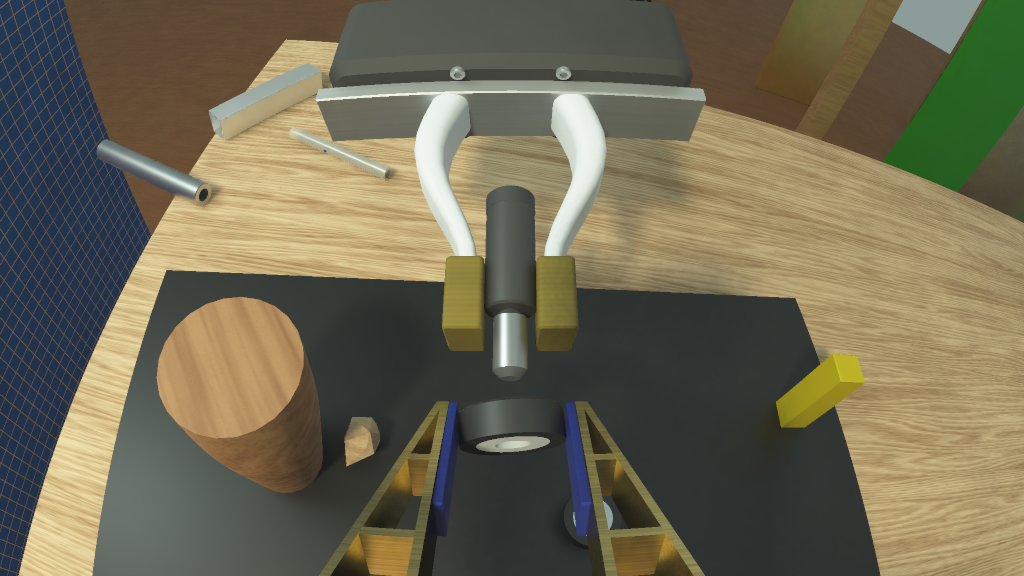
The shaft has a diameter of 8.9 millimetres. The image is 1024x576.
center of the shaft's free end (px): (510,378)
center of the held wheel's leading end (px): (510,411)
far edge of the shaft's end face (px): (510,381)
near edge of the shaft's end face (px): (510,376)
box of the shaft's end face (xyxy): [500, 376, 520, 381]
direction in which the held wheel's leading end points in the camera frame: [-0.08, -0.88, 0.48]
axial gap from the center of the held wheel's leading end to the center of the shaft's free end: 7 mm
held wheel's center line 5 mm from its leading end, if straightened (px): (510,430)
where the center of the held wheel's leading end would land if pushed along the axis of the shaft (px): (510,385)
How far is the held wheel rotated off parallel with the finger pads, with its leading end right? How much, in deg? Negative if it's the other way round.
-4.4
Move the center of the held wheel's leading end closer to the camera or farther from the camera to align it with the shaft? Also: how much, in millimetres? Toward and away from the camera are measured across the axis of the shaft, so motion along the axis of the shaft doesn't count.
closer, 7 mm
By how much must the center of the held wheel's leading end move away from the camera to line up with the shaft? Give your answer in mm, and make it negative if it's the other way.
-7
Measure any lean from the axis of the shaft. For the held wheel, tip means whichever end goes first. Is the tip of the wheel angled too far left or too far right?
Too far left
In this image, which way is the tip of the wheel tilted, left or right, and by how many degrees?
Left, 4.4 degrees
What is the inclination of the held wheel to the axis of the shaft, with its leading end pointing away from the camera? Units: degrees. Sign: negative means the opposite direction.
3.6
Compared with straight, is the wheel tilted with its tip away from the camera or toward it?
It's tilted with its tip away from the camera.
